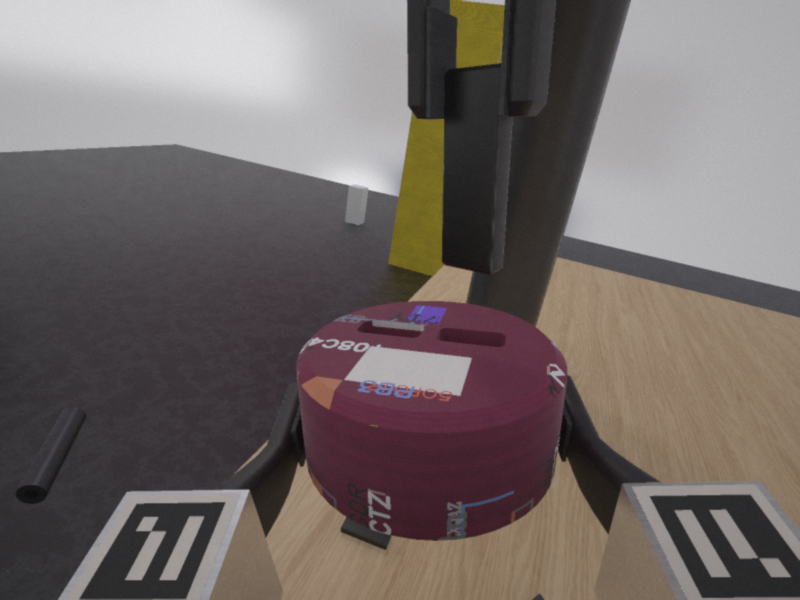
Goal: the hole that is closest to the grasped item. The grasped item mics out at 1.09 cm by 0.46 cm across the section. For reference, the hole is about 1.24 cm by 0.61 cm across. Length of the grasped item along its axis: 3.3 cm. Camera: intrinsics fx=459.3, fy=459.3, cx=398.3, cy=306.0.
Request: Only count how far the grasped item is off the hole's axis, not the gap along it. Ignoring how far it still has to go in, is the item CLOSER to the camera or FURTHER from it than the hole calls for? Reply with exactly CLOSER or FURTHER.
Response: FURTHER
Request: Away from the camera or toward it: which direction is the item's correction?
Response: Toward the camera.
